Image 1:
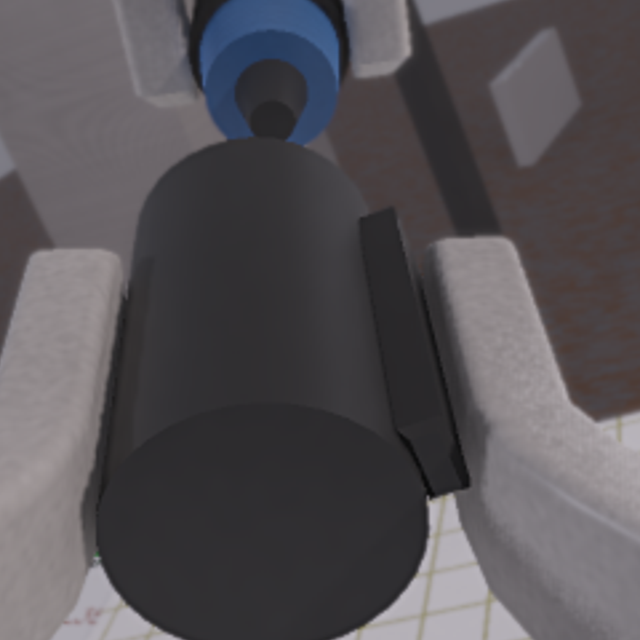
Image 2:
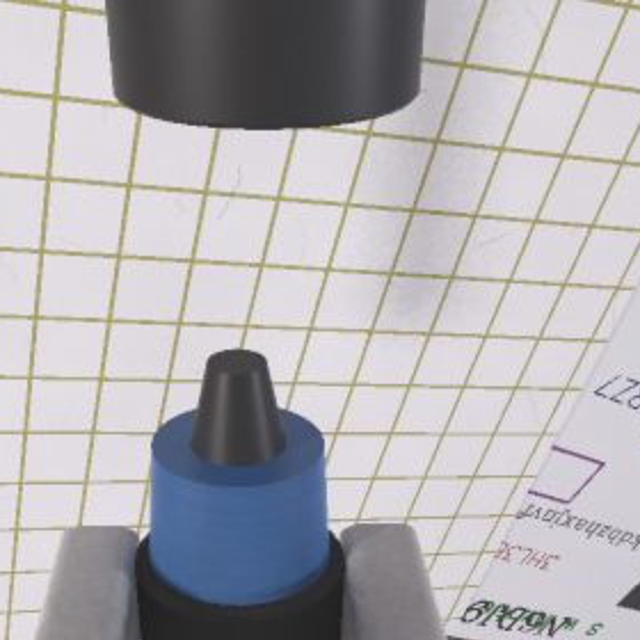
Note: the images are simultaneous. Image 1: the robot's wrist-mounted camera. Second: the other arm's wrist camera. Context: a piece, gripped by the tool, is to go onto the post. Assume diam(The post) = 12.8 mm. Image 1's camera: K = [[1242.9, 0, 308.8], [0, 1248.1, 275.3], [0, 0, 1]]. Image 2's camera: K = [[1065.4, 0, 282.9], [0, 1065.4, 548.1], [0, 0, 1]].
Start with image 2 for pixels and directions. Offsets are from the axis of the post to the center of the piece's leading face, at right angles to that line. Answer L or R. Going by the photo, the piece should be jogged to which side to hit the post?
L
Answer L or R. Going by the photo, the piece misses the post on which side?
R
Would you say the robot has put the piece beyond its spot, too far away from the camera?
Yes
